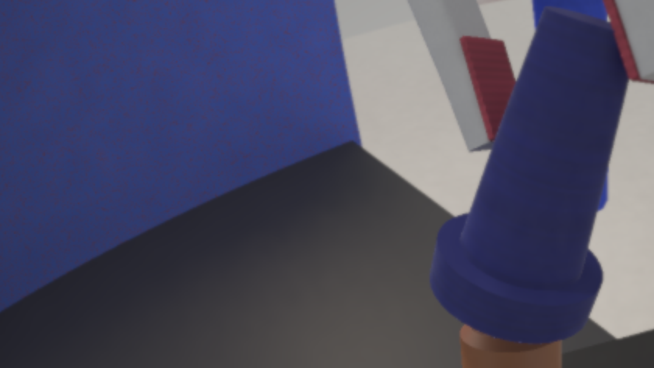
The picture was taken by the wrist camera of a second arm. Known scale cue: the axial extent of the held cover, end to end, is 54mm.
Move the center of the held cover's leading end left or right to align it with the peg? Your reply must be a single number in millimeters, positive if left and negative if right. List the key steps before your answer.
Leading end at [510, 290], peg at [510, 321]
Gap along the axis ≈ 7.5 mm
Pushed straight on, it lands at [512, 324]
Its miss has a component of 1.7 px right
Scale that way ≈ 4.89 px/mm
Offset = 1.7 / 4.89 = 0.3 mm
Answer: 0.3
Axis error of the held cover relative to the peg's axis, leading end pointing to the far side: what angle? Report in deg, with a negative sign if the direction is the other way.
15
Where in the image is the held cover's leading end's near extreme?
[506, 341]
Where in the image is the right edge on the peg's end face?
[551, 320]
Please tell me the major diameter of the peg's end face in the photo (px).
82
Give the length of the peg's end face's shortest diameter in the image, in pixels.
32
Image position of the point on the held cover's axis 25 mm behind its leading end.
[544, 176]
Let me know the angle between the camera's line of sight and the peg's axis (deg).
67
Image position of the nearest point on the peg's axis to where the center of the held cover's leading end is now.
[509, 287]
